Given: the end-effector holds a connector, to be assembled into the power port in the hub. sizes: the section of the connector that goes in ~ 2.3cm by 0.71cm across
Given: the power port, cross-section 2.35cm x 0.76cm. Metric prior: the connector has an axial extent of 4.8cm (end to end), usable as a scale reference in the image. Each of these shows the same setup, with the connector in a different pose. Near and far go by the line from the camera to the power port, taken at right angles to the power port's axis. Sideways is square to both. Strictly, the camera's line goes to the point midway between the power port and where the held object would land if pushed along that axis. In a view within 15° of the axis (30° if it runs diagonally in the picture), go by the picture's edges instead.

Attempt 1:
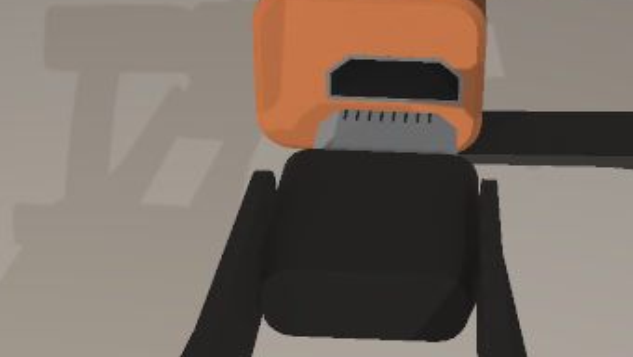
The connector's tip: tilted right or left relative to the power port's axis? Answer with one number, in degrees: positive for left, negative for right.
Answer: 0.0

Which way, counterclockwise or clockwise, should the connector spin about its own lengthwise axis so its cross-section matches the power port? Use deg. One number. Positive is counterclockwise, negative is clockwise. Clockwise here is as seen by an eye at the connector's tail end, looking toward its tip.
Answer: 0.0

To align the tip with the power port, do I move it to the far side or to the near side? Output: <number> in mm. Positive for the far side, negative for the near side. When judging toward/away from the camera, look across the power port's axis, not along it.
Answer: 0.0

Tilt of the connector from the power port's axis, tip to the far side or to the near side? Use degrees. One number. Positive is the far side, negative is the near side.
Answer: 0.0

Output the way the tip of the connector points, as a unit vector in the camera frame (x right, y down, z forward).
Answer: [0.01, -0.44, 0.90]

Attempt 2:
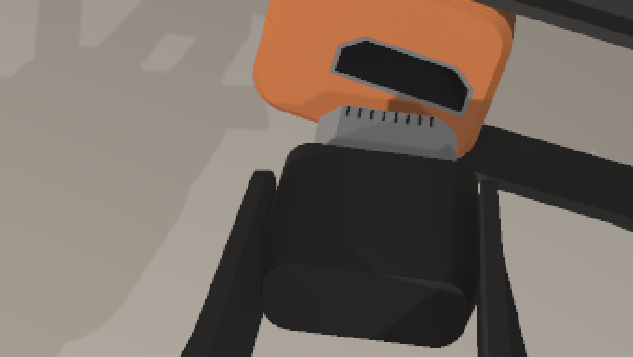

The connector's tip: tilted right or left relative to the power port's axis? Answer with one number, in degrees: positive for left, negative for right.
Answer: 4.4

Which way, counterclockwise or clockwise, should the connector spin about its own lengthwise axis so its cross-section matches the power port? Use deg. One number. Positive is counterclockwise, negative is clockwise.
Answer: -9.9

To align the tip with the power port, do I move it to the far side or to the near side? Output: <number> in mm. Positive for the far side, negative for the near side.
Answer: -4.1

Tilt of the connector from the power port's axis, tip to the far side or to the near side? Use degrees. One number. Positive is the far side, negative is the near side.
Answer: 3.2

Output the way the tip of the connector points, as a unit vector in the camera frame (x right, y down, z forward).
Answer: [0.01, -0.44, 0.90]

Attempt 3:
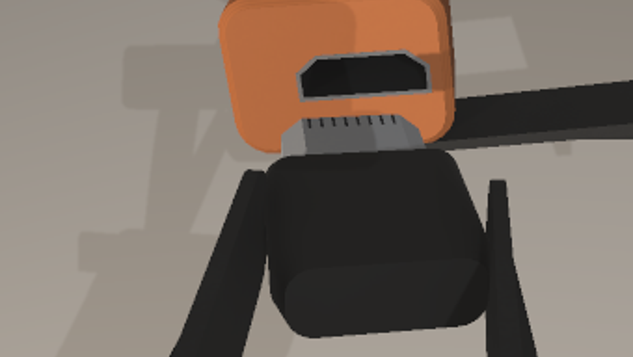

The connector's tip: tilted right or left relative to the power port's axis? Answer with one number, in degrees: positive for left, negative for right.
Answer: 10.6

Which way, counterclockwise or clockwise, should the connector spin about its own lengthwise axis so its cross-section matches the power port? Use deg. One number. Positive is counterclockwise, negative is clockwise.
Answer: 7.0

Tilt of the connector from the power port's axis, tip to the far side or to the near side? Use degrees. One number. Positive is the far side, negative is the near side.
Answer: 4.3

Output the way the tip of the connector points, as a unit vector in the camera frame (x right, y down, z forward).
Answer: [-0.18, -0.40, 0.90]

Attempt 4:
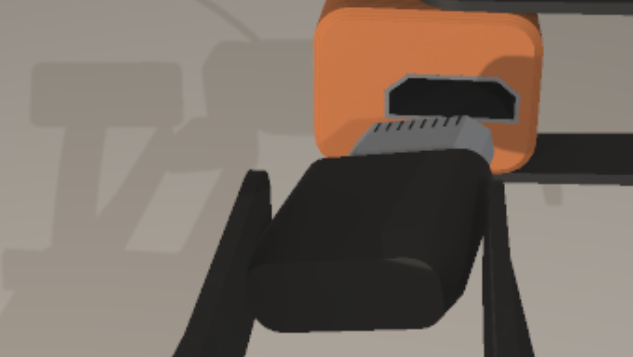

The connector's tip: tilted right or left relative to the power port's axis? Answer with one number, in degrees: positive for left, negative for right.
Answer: -10.7

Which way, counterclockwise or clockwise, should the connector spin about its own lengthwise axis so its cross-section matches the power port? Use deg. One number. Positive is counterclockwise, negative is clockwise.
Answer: -12.1

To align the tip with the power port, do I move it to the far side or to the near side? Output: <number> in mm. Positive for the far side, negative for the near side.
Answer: 2.1

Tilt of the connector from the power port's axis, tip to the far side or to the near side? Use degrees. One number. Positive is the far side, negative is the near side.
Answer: 0.1

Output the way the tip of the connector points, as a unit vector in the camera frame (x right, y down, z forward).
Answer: [0.20, -0.38, 0.90]

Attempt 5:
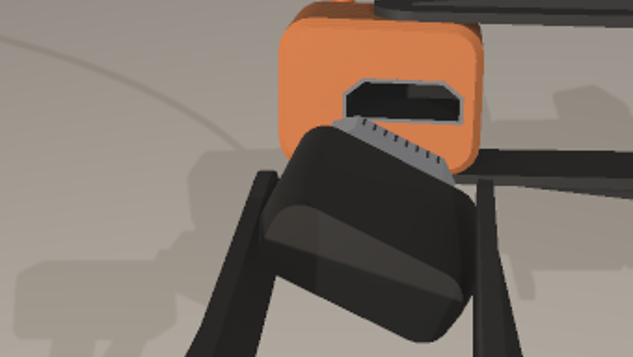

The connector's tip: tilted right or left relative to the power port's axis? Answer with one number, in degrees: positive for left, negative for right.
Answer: -1.4

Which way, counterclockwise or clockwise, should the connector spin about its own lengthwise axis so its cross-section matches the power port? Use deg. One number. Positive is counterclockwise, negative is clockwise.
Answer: 25.4

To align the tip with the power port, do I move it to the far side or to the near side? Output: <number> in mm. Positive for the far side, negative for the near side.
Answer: 2.4

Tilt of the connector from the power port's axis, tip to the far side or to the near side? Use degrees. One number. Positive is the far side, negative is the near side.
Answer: -0.6

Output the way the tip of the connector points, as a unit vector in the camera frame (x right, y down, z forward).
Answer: [0.03, -0.26, 0.96]

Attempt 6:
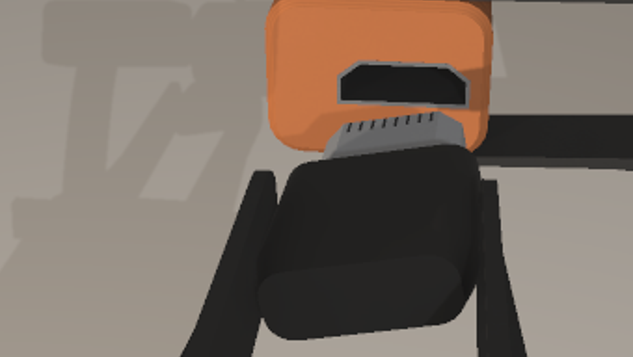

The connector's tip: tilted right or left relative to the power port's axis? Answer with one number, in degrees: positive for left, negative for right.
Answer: -2.4

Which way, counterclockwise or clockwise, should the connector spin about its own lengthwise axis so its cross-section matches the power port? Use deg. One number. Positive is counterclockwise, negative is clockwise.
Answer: -11.8

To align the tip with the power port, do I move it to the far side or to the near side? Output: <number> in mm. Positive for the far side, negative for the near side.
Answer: 2.0

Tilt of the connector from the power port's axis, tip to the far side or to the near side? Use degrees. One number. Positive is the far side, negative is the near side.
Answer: 2.7

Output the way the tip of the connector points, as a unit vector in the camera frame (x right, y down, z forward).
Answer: [0.05, -0.39, 0.92]

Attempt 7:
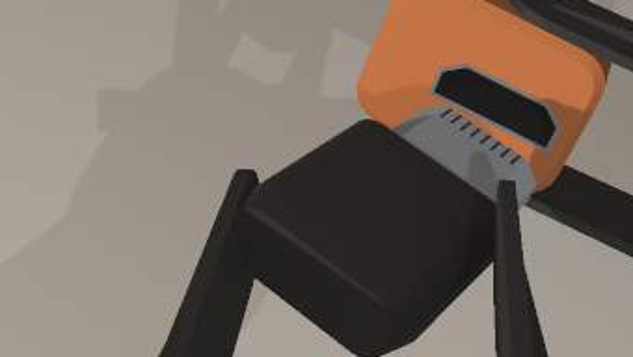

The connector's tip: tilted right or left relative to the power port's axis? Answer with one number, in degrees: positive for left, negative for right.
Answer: -14.7

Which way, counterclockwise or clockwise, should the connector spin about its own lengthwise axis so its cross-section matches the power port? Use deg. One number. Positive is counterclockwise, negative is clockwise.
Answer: -0.1

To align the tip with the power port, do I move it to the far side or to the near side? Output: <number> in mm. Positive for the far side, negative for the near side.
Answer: 3.2

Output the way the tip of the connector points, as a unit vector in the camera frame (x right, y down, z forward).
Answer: [0.48, -0.32, 0.81]

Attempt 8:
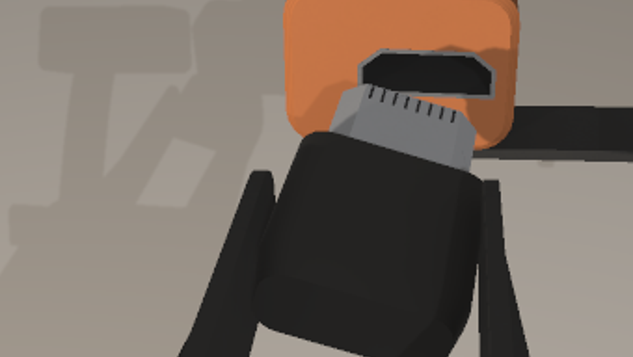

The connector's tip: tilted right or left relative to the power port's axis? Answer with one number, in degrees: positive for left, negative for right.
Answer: -5.7

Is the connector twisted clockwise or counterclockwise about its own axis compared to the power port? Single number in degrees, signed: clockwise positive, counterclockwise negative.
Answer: 13.6

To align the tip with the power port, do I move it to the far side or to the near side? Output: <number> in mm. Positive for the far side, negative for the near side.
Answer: 1.2

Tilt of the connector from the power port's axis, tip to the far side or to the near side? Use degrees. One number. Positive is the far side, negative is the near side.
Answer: -8.2

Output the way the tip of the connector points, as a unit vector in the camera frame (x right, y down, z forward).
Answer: [0.13, -0.55, 0.83]
